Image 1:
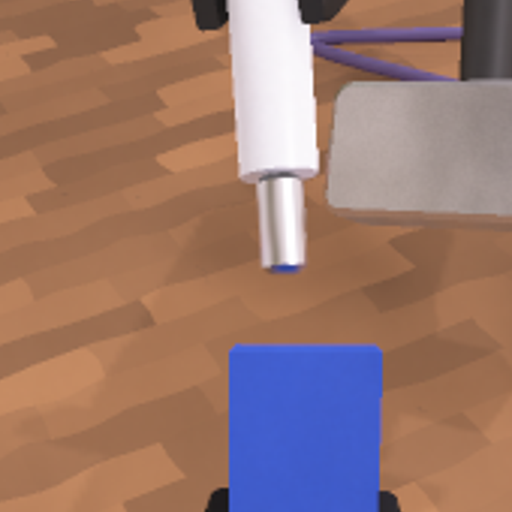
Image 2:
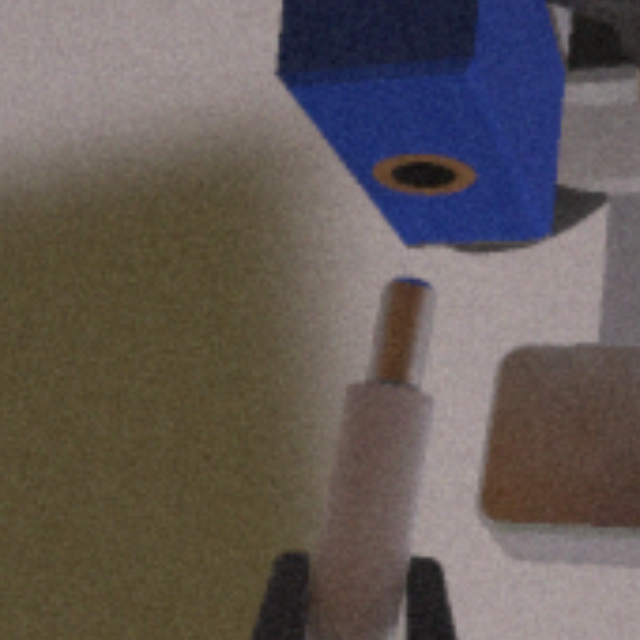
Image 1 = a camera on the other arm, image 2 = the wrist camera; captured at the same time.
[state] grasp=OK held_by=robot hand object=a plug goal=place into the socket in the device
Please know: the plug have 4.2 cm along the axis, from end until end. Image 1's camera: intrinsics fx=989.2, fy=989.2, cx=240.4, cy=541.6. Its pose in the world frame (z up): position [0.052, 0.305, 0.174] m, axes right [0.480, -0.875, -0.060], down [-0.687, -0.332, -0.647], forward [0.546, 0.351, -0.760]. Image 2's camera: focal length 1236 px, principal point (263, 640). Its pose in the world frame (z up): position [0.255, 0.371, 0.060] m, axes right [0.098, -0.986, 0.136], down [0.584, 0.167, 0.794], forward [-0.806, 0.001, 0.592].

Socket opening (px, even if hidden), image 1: (300, 346)
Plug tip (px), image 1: (285, 274)
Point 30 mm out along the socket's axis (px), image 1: (305, 88)
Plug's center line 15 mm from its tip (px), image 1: (276, 139)
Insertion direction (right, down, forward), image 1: [-0.01, 0.98, 0.18]
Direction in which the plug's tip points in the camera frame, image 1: [0.07, 0.99, 0.15]
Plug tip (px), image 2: (411, 283)
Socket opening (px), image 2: (423, 174)
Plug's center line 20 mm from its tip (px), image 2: (375, 486)
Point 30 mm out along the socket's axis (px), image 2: (394, 498)
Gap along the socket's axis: 8 mm
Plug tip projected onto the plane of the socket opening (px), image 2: (419, 199)
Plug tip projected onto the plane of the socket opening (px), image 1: (284, 346)
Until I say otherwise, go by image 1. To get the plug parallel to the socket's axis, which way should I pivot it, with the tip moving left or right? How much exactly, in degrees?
4.6° left
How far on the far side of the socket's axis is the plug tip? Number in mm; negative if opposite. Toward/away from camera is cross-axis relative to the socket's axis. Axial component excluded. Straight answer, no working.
-6
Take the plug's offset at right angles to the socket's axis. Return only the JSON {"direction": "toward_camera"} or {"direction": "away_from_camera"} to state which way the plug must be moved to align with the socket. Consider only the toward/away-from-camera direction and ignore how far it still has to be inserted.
{"direction": "away_from_camera"}
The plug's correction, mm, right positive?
2 mm
